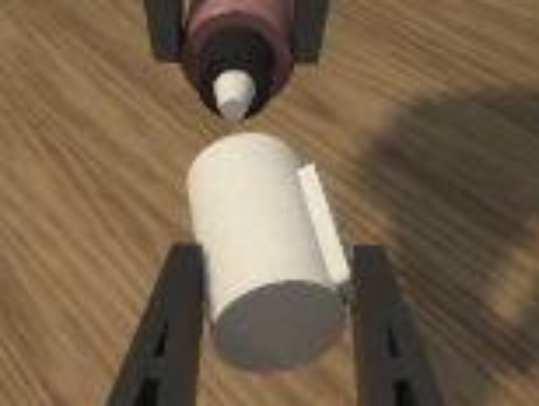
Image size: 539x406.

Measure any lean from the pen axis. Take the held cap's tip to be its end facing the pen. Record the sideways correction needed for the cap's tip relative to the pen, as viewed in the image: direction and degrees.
Right, 11°
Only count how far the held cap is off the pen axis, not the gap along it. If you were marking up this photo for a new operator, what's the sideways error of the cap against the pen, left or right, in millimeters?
Right, 3 mm
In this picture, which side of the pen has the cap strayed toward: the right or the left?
It has strayed toward the right.
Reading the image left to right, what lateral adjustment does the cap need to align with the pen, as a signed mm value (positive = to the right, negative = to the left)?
-3 mm
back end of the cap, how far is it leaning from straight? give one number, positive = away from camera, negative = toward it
+5°
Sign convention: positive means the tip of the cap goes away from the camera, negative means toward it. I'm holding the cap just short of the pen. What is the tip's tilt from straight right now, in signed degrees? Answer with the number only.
-5
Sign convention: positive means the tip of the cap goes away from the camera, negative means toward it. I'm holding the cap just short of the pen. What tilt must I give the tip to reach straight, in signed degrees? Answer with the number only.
5
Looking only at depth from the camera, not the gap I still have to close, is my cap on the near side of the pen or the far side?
It's on the far side.
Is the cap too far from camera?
Yes
